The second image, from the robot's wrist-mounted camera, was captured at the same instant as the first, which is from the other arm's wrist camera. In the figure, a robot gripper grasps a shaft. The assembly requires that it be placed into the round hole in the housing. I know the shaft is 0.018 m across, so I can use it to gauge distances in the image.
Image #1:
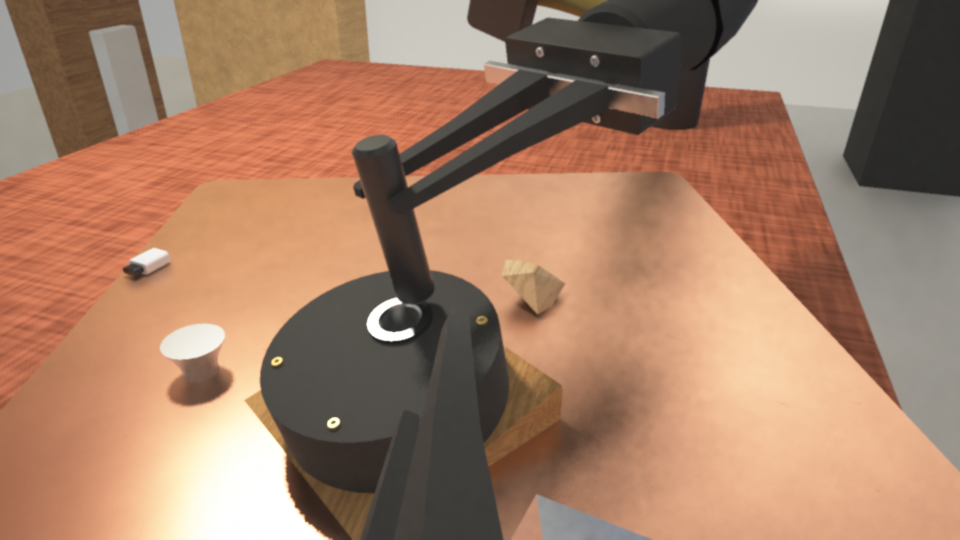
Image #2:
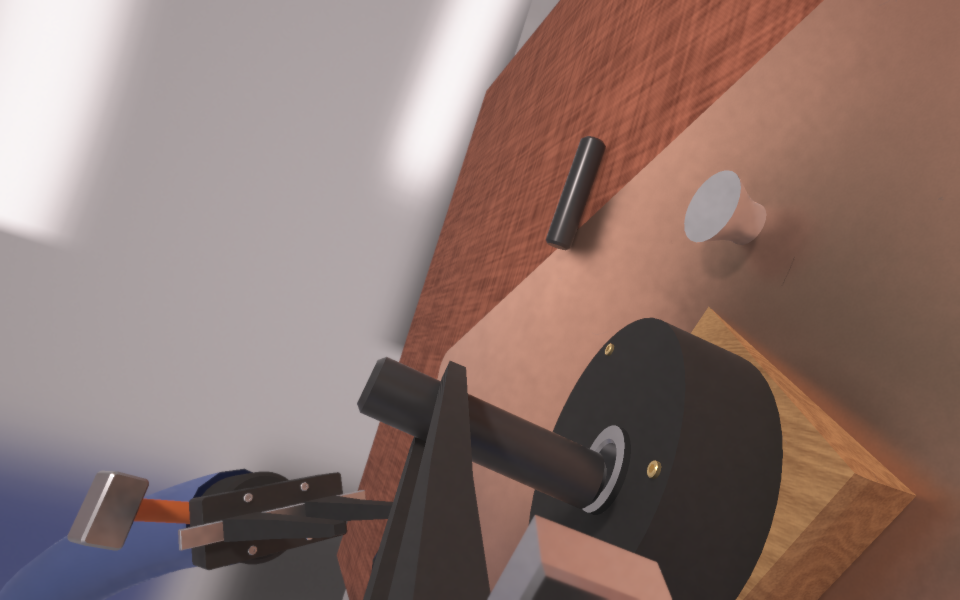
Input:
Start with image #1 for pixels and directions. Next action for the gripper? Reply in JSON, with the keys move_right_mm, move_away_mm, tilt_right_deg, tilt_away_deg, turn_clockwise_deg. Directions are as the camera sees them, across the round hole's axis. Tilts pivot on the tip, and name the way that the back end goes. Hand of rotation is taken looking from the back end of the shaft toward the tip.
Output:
{"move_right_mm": -10.1, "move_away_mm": -6.5, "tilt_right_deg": 1, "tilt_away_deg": -1, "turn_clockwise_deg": 0}
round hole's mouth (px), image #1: [399, 317]
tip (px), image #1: [416, 295]
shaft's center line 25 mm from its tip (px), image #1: [403, 250]
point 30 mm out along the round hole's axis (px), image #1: [384, 265]
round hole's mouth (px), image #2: [600, 467]
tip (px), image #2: [594, 482]
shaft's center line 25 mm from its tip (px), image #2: [523, 451]
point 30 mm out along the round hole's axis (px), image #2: [519, 433]
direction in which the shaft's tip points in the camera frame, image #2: [0.90, 0.43, 0.13]
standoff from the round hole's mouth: 4.8 mm
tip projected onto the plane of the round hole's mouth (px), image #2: [608, 488]
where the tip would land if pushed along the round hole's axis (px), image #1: [418, 303]
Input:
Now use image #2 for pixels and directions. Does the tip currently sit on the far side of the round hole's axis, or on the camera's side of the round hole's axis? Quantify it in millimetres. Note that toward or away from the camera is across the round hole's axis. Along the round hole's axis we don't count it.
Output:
10.9 mm to the camera's side
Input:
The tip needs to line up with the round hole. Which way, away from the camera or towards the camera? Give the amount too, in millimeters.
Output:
10.9 mm away
